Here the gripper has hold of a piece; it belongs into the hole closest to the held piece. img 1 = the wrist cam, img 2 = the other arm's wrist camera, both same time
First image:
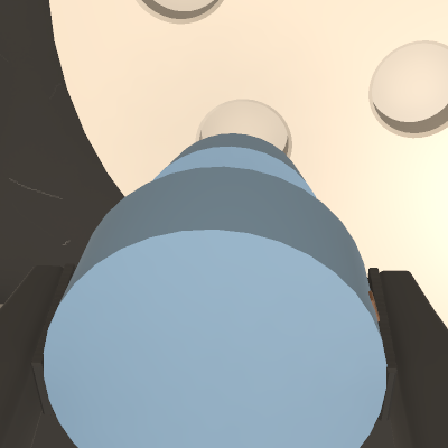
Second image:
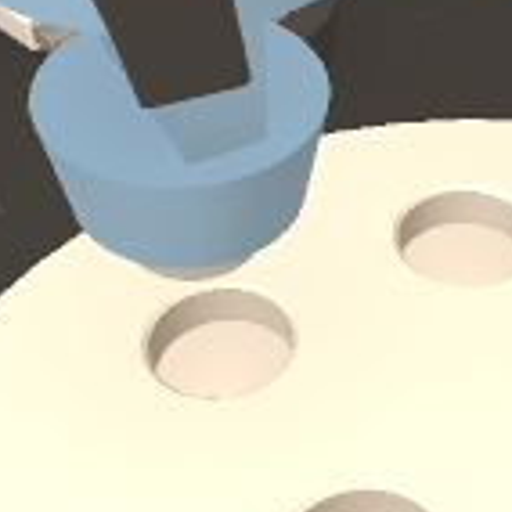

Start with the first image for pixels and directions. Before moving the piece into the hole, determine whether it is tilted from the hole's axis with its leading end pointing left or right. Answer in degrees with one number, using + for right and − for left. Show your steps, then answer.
Leading end at [235, 187]
50 mm back along its center line: [224, 290]
If it were straight, that would be at [225, 302]
The difference has a component of 2.1 px left
At about 5.23 px/mm, that's 2.1 / 5.23 = 0.4 mm
Its tail end leans asin(0.4 / 50) = 0° that way
Answer: 0
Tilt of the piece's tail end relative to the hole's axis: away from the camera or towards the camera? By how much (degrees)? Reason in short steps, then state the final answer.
If it were straight, the piece would be seen about 26° from end-on
It's seen about 23° from end-on
Its tail end leans 26 - 23 = 3° towards the camera, so its leading end points away from the camera
Answer: 3° towards
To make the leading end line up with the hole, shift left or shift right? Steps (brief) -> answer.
Leading end at [235, 187], hole at [243, 145]
Gap along the axis ≈ 23.2 mm
Pushed straight in, it lands at [238, 150]
Its miss has a component of 5.2 px left
Scale that way ≈ 3.61 px/mm
Offset = 5.2 / 3.61 = 1.4 mm
Answer: right
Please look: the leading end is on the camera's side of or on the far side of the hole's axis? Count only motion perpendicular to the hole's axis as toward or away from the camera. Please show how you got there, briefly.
The first image: leading end at [235, 187], hole at [243, 145]
The second image: leading end at [194, 232], hole at [220, 337]
Let g be the gap along the axis, d the offset away from the first image's camera, and s the offset to the right in the first image
s ≈ -1.5 mm
In the first image it looks 10.6 mm out along the axis: 0.39 g + 0.92 d + 0.01 s = 10.6
In the second image it looks 16.7 mm out along the axis: 0.67 g + 0.06 d - 0.74 s = 16.7
Solving: g = 23.1 mm, d = 1.7 mm
Answer: far side
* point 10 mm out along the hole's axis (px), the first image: [242, 160]
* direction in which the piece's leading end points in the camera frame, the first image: [0.03, -0.45, 0.89]
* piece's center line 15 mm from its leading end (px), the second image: [187, 157]
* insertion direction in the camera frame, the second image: [0.03, 0.65, 0.76]
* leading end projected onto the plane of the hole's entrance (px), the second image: [210, 332]
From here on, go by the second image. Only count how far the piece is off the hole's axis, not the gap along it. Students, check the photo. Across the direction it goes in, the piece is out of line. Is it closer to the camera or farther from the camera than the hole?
Farther
